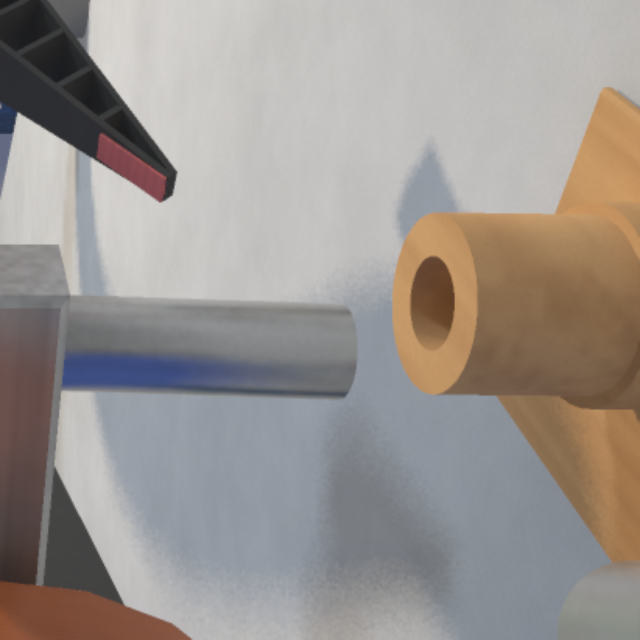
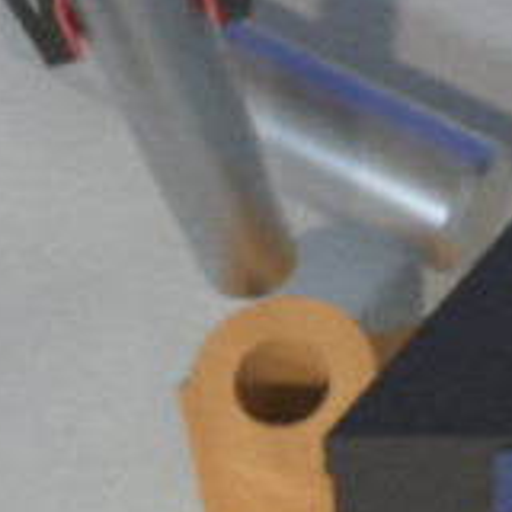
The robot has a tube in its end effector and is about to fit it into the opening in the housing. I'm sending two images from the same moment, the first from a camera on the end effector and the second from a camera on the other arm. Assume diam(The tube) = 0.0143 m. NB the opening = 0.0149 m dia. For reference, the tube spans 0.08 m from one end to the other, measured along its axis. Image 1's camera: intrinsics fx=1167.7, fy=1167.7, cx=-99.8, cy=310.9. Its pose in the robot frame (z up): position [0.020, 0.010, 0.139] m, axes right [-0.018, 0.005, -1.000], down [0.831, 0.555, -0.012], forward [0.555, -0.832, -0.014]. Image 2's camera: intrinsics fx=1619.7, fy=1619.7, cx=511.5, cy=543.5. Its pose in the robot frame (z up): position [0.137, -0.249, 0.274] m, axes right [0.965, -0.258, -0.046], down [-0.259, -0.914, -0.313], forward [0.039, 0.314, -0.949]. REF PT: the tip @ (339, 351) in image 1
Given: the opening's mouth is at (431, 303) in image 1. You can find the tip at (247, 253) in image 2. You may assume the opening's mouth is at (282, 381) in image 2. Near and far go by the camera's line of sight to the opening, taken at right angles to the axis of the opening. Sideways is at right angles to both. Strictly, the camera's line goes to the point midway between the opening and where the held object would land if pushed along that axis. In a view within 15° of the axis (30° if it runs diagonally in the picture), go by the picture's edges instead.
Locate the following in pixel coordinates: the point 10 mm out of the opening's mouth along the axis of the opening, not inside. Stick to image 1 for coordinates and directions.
(367, 302)
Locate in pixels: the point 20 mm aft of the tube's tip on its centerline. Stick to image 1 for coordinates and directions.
(204, 347)
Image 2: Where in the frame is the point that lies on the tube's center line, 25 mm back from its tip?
(208, 164)
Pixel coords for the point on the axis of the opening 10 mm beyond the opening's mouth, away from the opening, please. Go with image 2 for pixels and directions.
(269, 353)
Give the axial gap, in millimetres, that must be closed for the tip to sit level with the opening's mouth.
18 mm
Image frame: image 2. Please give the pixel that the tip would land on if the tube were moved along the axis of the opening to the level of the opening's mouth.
(271, 311)
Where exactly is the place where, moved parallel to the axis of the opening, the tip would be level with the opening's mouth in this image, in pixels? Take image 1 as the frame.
(460, 353)
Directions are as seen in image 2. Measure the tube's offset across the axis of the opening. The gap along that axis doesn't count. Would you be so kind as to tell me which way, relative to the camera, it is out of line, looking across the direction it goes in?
Away from the camera
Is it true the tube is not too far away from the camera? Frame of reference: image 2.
No
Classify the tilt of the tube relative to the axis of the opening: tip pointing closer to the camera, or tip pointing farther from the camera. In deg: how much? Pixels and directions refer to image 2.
2 degrees farther
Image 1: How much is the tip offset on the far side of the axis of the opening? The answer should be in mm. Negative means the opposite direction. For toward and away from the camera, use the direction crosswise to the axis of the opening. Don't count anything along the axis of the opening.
-9
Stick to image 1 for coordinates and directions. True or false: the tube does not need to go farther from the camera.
False
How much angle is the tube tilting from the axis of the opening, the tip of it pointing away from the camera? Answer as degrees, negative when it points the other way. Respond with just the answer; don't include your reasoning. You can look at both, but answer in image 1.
-1
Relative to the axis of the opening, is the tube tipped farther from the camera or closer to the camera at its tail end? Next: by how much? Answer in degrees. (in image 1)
1 degree farther
